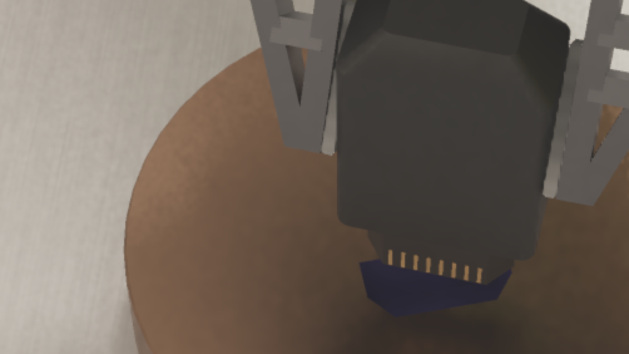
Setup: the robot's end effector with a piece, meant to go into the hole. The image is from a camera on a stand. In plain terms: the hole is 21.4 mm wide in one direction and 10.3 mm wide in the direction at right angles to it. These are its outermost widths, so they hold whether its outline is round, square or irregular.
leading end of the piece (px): (441, 246)
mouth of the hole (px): (438, 279)
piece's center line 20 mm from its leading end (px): (447, 161)
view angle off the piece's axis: 35°
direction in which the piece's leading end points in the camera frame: [0.00, 0.60, 0.80]
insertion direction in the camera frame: [0.01, 0.59, 0.80]
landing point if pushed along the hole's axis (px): (439, 284)

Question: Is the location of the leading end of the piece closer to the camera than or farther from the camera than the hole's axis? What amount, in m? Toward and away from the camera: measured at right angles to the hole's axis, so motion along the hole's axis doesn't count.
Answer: 0.001 m closer

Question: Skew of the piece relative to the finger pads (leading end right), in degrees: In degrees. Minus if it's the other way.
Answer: 0

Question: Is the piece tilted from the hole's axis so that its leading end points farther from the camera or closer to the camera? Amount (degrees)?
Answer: 0°

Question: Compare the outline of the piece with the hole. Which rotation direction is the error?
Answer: Clockwise

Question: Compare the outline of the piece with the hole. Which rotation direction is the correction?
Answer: Counterclockwise
